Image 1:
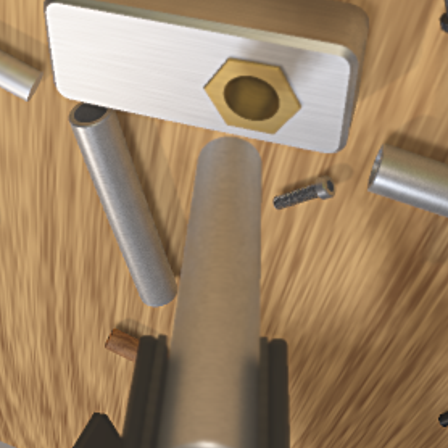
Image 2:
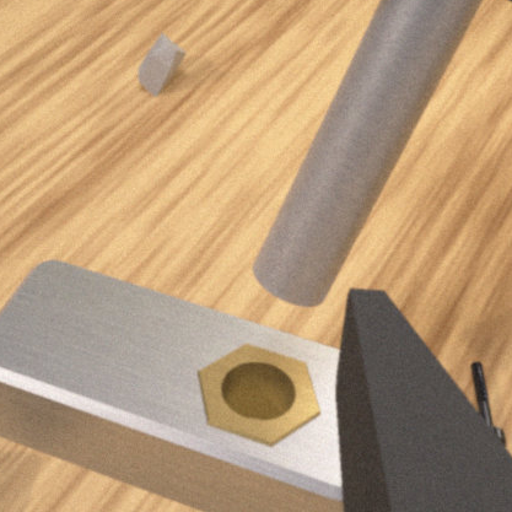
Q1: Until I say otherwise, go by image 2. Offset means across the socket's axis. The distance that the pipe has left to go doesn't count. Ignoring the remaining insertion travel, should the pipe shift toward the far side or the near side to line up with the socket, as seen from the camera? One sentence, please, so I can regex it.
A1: It should shift toward the near side.
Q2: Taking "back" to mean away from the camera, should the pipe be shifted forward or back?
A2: forward
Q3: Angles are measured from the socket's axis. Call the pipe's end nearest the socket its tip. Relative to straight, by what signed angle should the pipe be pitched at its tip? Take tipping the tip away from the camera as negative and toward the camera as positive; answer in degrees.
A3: -13°
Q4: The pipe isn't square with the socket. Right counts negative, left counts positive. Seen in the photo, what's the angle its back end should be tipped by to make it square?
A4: 16°
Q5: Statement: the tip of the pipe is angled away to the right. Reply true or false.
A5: false
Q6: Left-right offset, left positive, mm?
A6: -3.1 mm
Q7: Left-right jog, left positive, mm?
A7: 3.1 mm
